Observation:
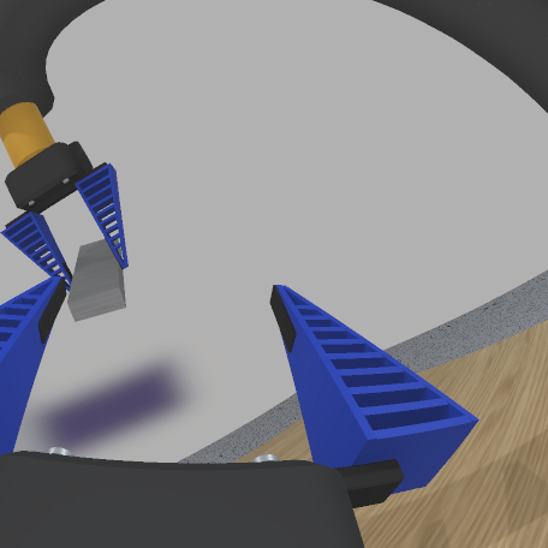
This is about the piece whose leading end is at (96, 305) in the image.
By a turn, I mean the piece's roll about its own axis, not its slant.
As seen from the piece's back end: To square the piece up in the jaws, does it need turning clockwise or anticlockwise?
clockwise
